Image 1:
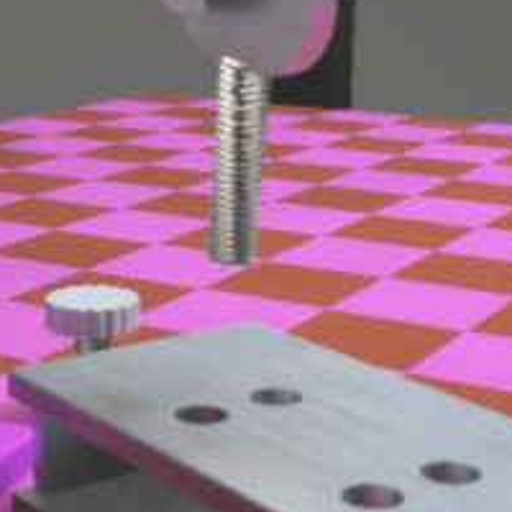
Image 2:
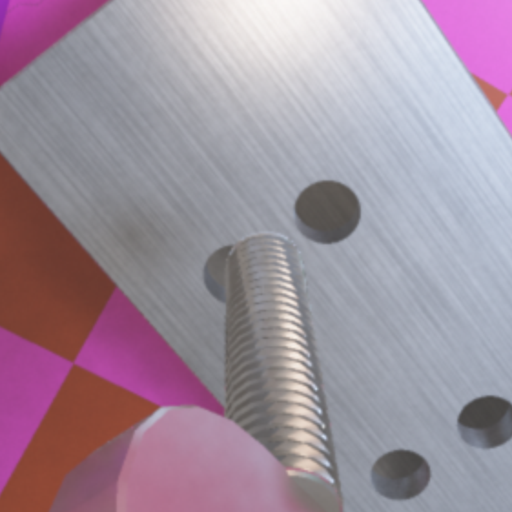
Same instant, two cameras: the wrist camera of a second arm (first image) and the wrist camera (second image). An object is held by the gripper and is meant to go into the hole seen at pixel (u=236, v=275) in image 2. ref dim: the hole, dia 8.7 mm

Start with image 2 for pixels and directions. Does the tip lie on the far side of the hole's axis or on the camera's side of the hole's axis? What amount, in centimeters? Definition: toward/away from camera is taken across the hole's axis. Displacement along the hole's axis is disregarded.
camera's side, 1.13 cm

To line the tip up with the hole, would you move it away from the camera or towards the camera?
away

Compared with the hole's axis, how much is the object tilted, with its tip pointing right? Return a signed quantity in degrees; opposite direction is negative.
-4

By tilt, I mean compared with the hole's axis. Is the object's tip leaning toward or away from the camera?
It's leaning toward the camera.

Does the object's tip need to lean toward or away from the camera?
It needs to lean away from the camera.
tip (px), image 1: [230, 259]
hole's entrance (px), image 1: [201, 414]
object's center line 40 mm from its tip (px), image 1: [251, 7]
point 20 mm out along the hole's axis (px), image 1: [203, 290]
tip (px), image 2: [264, 264]
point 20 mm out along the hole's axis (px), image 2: [225, 351]
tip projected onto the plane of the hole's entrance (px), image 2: [268, 196]
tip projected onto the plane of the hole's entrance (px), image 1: [228, 392]

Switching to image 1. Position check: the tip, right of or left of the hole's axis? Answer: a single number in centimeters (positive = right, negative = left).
0.42

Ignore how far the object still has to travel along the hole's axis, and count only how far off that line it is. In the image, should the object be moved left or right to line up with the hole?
Left
